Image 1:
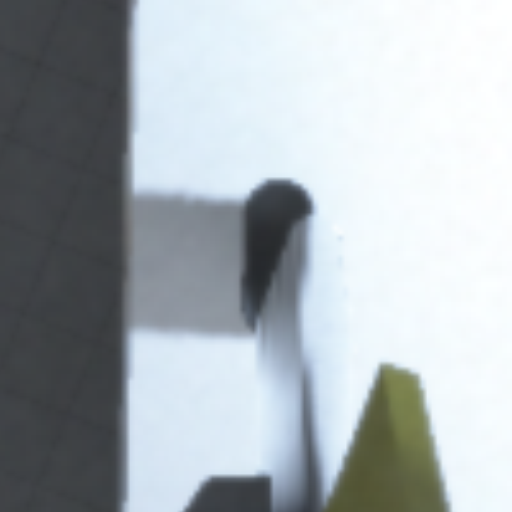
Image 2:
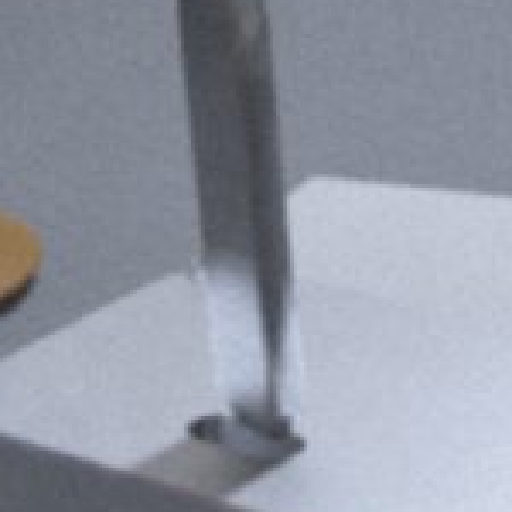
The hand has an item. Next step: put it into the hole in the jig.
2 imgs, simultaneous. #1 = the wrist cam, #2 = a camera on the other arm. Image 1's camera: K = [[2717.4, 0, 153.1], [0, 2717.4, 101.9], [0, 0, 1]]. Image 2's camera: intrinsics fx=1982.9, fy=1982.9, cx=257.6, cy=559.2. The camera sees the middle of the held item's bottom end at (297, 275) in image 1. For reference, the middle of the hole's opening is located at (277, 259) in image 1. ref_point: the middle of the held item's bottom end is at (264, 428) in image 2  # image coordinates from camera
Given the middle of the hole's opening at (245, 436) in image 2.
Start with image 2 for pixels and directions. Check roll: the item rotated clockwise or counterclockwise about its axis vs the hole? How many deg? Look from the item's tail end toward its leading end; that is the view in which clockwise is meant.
Clockwise, 18°
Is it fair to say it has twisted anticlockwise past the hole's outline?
No
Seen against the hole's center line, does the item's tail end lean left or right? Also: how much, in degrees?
Left, 2°
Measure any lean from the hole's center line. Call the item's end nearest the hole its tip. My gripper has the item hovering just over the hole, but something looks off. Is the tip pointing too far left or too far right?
Too far right.
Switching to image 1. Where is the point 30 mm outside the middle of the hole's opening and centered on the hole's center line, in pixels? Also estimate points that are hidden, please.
(287, 345)
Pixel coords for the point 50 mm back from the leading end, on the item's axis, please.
(305, 416)
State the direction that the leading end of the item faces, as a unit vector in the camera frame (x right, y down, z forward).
[0.04, -0.15, 0.99]
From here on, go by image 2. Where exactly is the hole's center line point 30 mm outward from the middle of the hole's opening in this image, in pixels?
(229, 182)
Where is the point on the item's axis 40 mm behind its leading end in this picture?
(229, 81)
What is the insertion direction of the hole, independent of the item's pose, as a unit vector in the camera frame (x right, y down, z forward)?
[0.05, 0.87, 0.49]
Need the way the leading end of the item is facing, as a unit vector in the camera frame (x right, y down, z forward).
[0.09, 0.87, 0.49]
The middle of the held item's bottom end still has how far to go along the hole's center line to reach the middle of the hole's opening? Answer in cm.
0.1 cm
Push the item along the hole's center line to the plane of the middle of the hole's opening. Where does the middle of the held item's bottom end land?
(264, 432)
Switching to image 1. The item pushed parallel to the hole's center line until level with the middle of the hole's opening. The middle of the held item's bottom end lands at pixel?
(297, 273)
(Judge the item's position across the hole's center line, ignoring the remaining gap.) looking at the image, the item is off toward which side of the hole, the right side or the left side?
the right side
